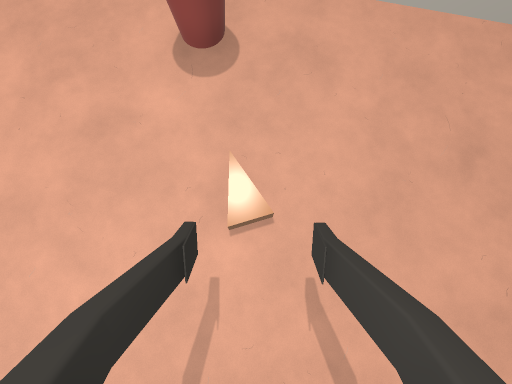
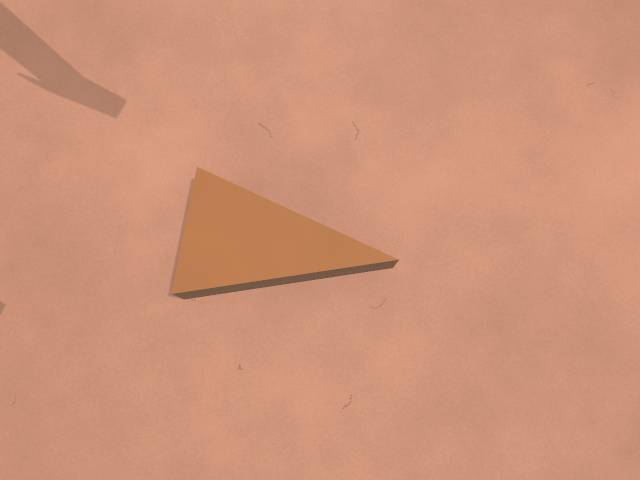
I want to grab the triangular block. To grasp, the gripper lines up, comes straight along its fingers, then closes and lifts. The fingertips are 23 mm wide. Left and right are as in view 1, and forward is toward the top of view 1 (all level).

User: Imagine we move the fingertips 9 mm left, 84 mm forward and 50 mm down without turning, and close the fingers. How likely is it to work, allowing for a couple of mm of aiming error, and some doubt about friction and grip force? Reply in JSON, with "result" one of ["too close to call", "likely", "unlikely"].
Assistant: {"result": "unlikely"}

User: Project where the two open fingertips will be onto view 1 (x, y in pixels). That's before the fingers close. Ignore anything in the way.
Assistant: (203, 150) and (285, 151)

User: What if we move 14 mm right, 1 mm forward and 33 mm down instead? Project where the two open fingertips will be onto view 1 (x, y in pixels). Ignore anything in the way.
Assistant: (223, 243) and (322, 244)

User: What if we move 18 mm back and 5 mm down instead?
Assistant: (196, 268) and (312, 269)

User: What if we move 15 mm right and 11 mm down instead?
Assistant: (222, 240) and (331, 241)

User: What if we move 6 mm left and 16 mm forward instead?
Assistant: (188, 213) and (301, 214)
